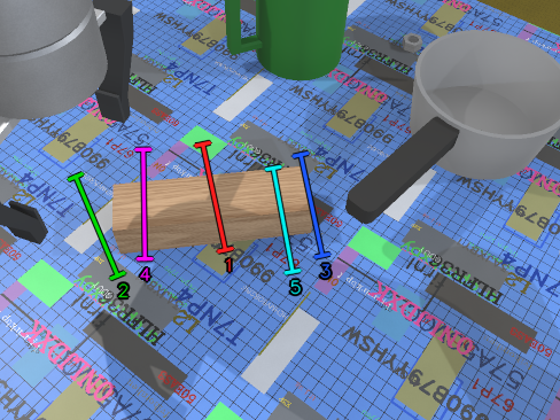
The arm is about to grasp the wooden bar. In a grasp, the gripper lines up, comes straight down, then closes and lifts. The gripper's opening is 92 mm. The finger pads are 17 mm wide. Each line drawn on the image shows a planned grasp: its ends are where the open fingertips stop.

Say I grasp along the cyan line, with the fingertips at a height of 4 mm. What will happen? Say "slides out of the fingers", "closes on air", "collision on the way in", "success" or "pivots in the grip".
success
